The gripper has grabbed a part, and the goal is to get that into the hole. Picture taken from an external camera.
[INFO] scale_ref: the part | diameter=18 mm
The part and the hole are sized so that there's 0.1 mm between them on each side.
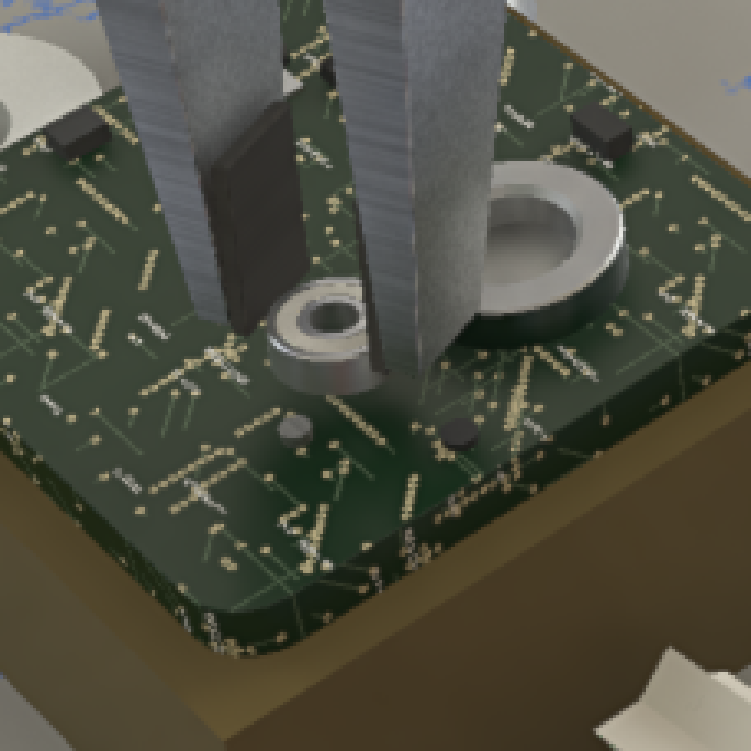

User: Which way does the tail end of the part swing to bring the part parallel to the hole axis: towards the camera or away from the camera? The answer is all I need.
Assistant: Towards
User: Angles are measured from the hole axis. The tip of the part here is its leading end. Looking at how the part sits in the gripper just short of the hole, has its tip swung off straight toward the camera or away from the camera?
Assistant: Its tip has swung 4.8° toward the camera.
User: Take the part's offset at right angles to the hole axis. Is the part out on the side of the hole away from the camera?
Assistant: No
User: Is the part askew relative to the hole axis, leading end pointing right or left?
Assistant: Left
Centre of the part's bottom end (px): (338, 354)
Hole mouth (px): (507, 233)
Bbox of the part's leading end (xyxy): [269, 313, 407, 396]
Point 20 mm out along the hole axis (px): (487, 117)
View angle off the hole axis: 50.0°
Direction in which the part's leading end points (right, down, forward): [0.02, 0.76, 0.65]
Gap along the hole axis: 1 mm
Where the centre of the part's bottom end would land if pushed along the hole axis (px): (339, 360)
